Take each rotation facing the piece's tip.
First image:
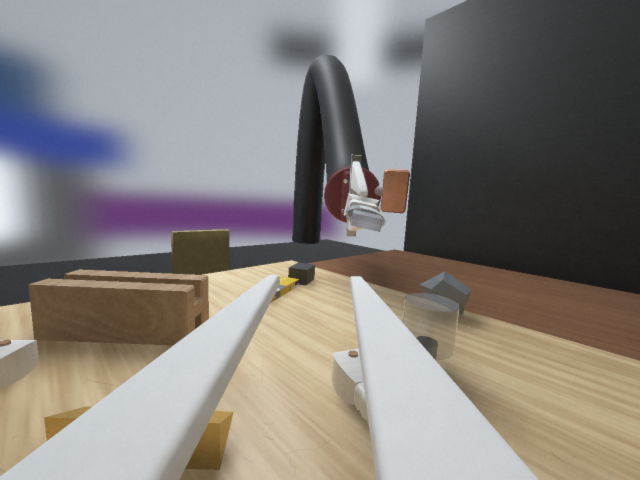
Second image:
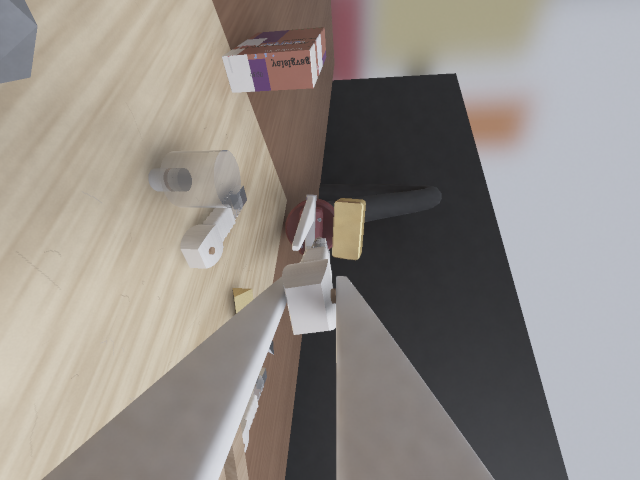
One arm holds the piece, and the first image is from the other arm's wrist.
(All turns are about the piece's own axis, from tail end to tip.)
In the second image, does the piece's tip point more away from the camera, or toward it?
away
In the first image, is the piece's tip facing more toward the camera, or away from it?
toward
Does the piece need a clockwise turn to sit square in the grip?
no
